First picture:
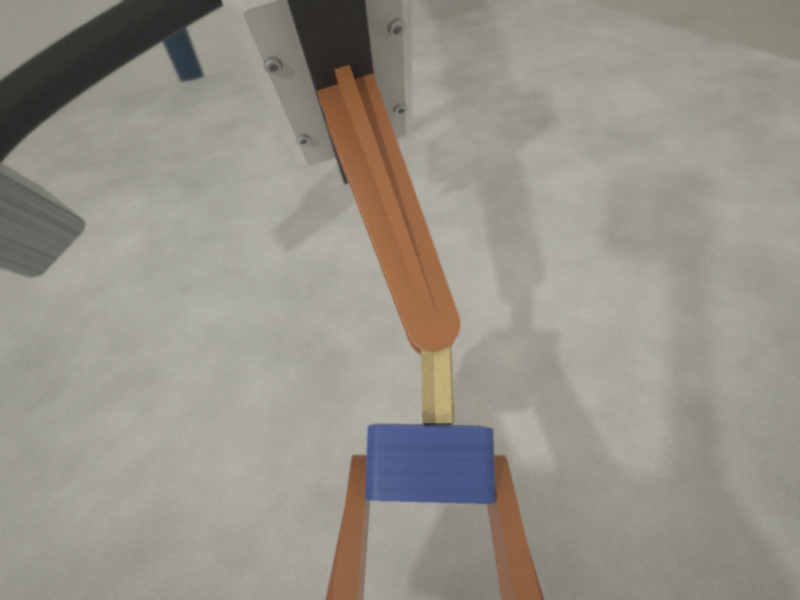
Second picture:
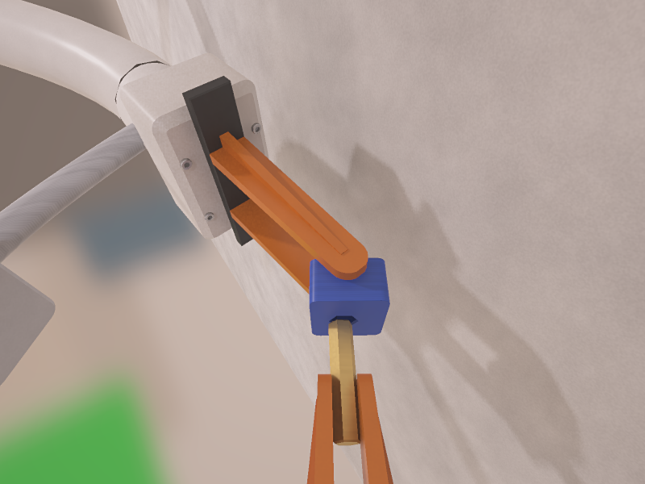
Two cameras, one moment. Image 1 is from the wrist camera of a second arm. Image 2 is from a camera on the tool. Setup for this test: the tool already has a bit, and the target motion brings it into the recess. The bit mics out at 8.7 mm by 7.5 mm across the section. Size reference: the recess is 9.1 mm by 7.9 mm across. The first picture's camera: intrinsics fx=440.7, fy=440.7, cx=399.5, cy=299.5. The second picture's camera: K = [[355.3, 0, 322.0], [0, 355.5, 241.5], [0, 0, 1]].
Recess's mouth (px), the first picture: (432, 425)
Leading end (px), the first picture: (438, 425)
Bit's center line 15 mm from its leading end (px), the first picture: (436, 365)
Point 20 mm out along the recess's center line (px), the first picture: (432, 348)
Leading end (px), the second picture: (340, 323)
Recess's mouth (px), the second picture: (343, 321)
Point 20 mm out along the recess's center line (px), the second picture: (346, 380)
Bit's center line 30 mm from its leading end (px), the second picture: (345, 416)
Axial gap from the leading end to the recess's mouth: 0.3 mm
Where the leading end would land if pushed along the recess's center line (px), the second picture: (340, 322)
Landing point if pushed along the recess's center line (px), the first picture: (438, 426)

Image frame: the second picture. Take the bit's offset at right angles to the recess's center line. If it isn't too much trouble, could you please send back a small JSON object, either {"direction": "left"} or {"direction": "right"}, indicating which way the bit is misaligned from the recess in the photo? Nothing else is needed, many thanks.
{"direction": "left"}

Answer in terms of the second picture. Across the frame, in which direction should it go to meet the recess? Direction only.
right

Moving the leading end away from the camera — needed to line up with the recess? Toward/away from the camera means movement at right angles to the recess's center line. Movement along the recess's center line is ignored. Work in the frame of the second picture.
No

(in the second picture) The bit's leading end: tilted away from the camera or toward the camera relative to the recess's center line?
Away

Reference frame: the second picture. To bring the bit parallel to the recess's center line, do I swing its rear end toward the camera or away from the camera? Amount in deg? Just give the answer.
Away, 2°

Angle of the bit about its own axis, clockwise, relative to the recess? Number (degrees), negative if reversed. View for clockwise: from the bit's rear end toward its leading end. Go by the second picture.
13

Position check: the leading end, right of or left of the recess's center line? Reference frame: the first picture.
Right

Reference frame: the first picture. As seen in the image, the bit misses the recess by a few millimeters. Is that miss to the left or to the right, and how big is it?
To the right, 1.5 mm
